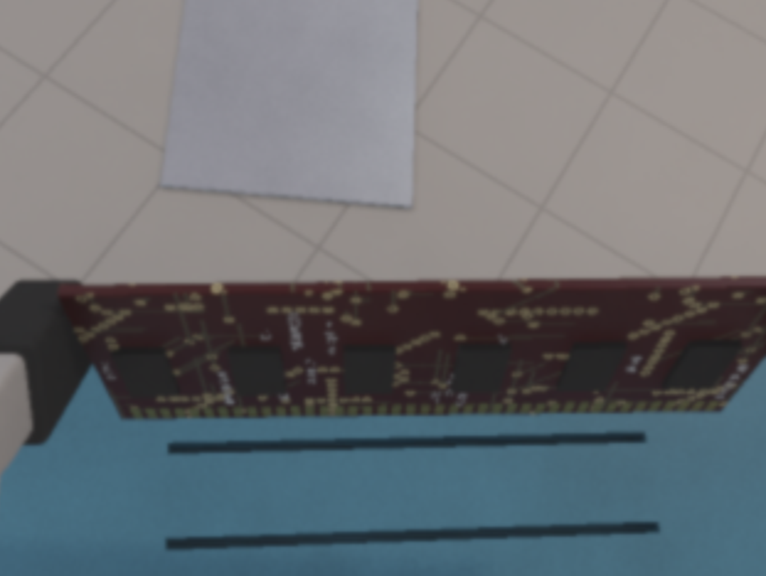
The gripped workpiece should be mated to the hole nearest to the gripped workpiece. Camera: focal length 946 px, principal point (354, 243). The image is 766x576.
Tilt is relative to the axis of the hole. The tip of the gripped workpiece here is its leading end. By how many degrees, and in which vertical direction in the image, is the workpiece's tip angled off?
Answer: 12.1° down

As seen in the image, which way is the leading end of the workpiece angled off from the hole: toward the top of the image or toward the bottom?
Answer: bottom

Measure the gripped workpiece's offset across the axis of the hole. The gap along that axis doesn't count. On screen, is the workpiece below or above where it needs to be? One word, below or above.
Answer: below

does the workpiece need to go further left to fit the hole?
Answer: no

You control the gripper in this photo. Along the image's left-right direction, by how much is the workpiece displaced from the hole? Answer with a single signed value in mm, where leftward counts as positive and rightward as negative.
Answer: +4 mm

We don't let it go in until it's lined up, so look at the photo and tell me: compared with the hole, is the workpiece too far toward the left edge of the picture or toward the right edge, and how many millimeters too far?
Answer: Toward the left edge, 4 mm

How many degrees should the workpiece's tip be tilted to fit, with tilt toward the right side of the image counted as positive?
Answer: -5.8°

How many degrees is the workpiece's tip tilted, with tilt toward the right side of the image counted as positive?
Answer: 5.8°

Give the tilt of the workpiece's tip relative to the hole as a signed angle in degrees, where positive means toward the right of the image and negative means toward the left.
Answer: +5.8°

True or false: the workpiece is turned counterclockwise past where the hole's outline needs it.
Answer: False

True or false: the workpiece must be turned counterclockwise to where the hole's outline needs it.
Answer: True

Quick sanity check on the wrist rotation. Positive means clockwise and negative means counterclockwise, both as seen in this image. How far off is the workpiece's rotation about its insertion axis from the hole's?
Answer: 2.1°
